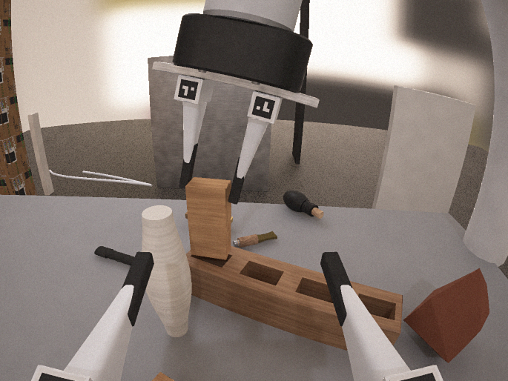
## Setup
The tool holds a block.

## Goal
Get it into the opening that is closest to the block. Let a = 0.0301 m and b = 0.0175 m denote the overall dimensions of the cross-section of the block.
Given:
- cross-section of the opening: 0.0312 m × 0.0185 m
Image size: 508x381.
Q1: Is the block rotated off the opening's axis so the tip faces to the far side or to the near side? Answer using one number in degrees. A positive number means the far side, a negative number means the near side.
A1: 0

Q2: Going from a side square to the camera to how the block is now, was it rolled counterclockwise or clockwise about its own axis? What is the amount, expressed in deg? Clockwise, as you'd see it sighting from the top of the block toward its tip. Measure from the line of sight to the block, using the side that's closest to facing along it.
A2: Clockwise, 18°

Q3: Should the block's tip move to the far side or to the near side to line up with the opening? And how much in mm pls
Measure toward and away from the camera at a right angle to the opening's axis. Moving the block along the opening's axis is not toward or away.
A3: 0 mm

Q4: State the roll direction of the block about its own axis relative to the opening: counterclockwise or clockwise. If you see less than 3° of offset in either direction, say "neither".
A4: Counterclockwise

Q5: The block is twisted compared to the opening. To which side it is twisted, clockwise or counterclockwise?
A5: Counterclockwise
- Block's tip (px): x=211, y=251
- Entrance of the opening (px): x=211, y=255
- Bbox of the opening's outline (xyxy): [190, 245, 232, 267]
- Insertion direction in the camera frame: [-0.01, 0.87, 0.49]
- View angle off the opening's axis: 52°
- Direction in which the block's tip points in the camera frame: [-0.01, 0.87, 0.49]
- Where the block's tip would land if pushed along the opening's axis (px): x=211, y=256
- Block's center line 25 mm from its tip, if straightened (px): x=210, y=226
